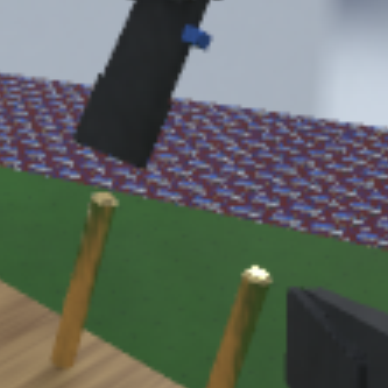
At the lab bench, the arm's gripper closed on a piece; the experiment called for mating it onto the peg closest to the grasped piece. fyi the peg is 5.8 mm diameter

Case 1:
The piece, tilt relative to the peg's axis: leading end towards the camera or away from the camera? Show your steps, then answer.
If it were straight, the piece would be seen about 68° from end-on
It's seen about 88° from end-on
Its back end leans 88 - 68 = 20° away from the camera, so its leading end points towards the camera
Final answer: Towards

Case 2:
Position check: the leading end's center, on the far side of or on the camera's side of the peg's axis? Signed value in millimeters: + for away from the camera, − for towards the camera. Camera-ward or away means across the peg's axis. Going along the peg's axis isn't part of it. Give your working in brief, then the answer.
Leading end at [108, 154], peg at [105, 195]
Gap along the axis ≈ 8.5 mm
Pushed straight on, it lands at [99, 188]
Its miss has a component of 5.7 px away from the camera
Scale that way ≈ 1.79 px/mm
Offset = 5.7 / 1.79 = 3.2 mm
Final answer: 3.2
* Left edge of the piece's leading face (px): [72, 139]
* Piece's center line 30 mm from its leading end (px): [160, 28]
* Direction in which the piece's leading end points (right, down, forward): [-0.38, 0.92, 0.07]
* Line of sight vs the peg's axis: 66°
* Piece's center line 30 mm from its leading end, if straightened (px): [141, 26]
